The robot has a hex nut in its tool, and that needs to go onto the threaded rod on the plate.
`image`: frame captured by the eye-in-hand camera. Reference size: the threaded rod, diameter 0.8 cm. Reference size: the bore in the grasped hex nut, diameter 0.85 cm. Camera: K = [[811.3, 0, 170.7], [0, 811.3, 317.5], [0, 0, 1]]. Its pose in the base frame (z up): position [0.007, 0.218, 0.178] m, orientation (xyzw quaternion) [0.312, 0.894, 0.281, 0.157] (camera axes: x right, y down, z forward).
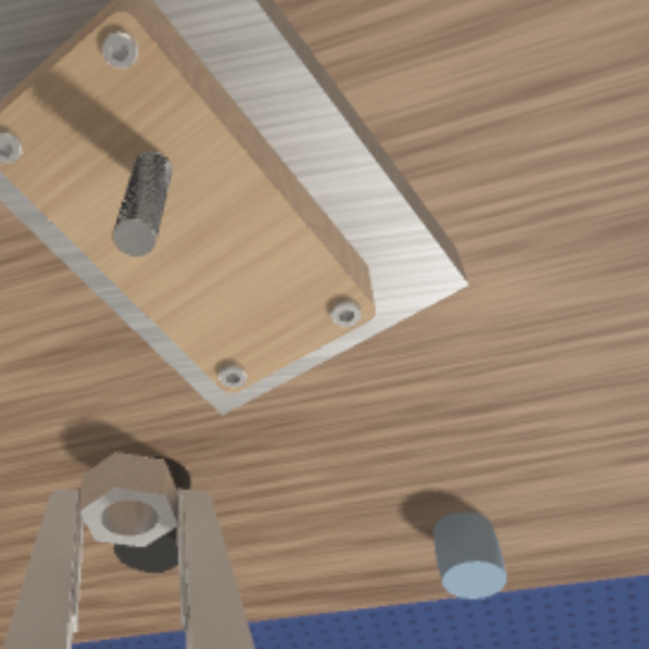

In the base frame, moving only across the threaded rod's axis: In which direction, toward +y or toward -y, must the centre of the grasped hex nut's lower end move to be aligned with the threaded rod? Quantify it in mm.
-y, 18 mm
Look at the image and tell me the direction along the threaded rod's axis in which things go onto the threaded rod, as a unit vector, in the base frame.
[0.00, 0.00, -1.00]
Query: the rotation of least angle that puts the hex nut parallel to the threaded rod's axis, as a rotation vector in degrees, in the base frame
[7, 4, 0]
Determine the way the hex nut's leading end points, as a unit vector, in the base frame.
[0.08, -0.12, -0.99]
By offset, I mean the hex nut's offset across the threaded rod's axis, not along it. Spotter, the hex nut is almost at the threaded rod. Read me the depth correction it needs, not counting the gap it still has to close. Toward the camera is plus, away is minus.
+20 mm
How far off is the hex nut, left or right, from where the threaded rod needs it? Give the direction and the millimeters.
8 mm right
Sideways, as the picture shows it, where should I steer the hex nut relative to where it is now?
Further left
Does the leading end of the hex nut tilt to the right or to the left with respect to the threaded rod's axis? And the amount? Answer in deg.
left, 8 deg
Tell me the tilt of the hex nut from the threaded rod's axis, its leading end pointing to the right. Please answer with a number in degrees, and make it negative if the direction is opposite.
-8
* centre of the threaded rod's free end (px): (134, 238)
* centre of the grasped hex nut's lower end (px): (129, 481)
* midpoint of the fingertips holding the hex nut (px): (130, 496)
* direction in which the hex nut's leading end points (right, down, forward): [-0.03, -0.64, 0.77]
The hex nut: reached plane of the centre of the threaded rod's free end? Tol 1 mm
no
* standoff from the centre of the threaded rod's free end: 36 mm
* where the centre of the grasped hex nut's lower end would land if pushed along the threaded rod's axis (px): (158, 334)
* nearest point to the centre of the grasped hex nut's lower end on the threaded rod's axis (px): (96, 377)
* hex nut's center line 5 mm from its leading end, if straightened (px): (124, 507)
